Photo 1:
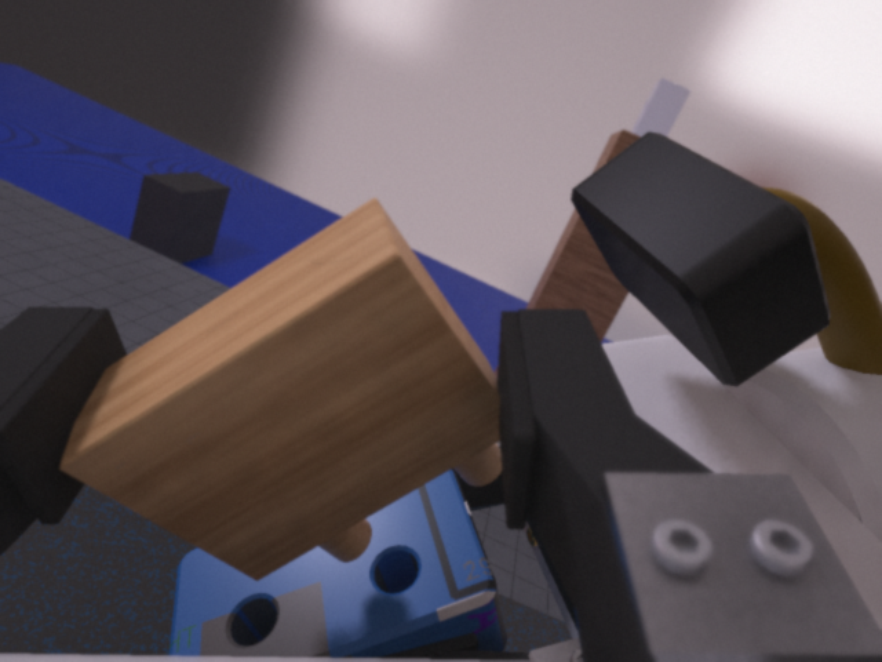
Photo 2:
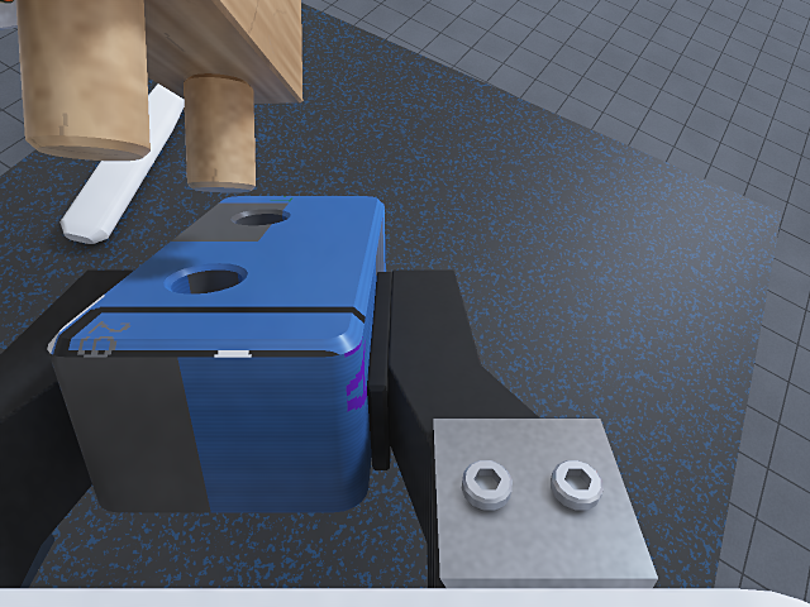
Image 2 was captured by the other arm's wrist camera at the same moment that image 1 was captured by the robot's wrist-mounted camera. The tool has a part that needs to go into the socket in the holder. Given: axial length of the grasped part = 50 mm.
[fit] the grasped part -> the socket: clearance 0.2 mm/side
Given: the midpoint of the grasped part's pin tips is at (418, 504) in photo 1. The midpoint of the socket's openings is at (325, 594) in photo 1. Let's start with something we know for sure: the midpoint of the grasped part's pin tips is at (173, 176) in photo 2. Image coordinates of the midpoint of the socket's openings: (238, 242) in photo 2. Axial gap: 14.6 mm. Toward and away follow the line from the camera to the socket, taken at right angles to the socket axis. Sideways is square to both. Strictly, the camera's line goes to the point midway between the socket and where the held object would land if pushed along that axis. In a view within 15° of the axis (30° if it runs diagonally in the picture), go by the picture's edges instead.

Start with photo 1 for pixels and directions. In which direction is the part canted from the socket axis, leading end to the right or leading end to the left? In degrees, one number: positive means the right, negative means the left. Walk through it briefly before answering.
Leading end at (418, 504)
50 mm back along its center line: (226, 325)
If it were straight, that would be at (346, 272)
The difference has a component of 129.8 px to the left
At about 8.03 px/mm, that's 129.8 / 8.03 = 16.2 mm
Its tail end leans asin(16.2 / 50) = 19° that way, so its leading end points to the right
So: 19
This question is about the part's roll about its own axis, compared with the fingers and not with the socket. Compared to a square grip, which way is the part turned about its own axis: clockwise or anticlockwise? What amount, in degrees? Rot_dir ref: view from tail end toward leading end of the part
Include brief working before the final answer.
Across its leading end, its midline runs from (336, 551) to (503, 455)
Square in the fingers, that would run from (336, 524) to (509, 481)
So it's rolled about 18° anticlockwise
So: anticlockwise, 18°
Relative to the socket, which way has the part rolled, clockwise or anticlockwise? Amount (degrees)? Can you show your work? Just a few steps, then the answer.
Across its leading end, its midline runs from (336, 551) to (503, 455)
Matched to the socket, that would run from (336, 553) to (502, 453)
So it's rolled about 1° clockwise
So: clockwise, 1°
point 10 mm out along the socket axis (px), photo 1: (309, 566)
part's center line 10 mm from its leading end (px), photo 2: (169, 76)
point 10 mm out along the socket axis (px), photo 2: (228, 176)
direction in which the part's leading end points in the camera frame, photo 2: [0.00, 0.99, 0.10]
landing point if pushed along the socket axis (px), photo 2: (197, 303)
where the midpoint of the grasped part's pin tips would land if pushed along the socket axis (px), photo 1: (432, 548)
